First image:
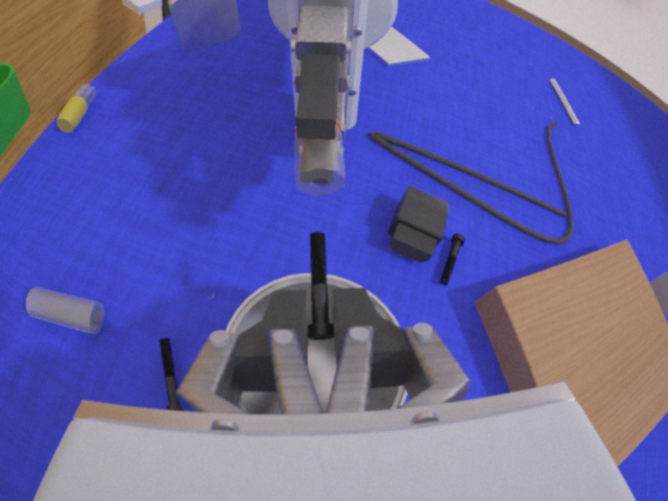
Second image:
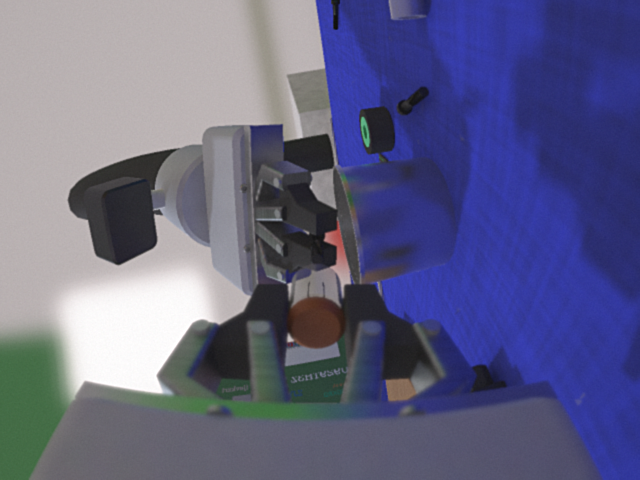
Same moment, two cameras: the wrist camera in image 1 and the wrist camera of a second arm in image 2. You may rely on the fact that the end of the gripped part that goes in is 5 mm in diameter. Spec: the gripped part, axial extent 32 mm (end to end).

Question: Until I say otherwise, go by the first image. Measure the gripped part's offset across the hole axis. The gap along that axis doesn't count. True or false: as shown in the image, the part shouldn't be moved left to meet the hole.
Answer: True

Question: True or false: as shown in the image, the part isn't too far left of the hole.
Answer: False
